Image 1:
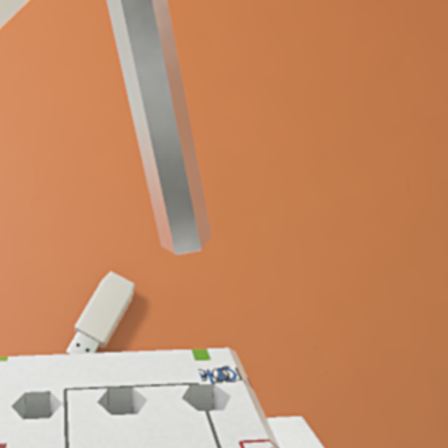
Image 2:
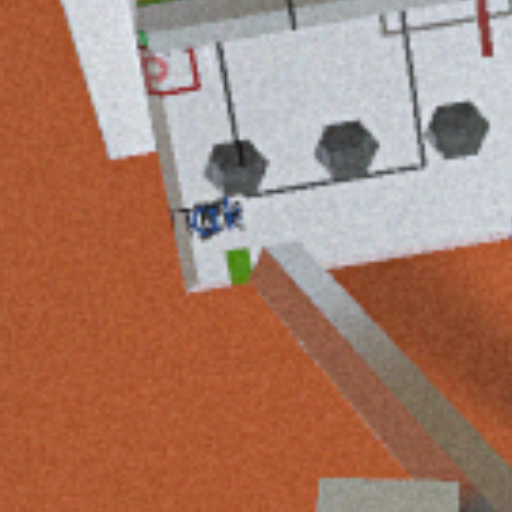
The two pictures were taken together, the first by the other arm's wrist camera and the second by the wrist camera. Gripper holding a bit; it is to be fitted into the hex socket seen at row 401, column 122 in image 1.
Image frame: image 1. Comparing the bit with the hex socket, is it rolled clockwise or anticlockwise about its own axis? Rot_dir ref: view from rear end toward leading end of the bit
Clockwise
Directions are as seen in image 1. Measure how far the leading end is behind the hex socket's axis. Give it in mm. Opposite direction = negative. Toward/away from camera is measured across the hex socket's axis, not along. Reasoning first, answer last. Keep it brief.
Image 1: leading end at (187, 244), hex socket at (122, 401)
Image 2: leading end at (281, 271), hex socket at (346, 149)
Let g be the gap along the axis, d the offset away from image 1's camera, and s the offset to the right in image 1
s ≈ 9.0 mm
In image 1 it looks 22.2 mm out along the axis: 0.81 g + 0.58 d - 0.03 s = 22.2
In image 2 it looks 10.8 mm out along the axis: 0.36 g + 0.91 d - 0.22 s = 10.8
Solving: g = 24.7 mm, d = 4.3 mm
Answer: 4.3
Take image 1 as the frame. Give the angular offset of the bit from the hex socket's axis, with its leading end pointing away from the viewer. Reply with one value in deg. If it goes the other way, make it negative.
5
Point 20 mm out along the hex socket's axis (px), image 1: (124, 282)
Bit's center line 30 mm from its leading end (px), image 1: (145, 43)
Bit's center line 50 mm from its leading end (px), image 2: (448, 462)
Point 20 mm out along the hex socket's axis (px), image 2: (362, 215)
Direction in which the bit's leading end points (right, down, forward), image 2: [-0.27, -0.31, 0.91]
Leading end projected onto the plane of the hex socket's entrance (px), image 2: (269, 185)
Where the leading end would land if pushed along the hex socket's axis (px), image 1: (180, 387)
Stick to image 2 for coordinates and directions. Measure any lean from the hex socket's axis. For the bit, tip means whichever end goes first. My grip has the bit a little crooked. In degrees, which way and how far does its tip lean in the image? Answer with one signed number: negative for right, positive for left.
13°
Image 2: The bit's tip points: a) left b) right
a
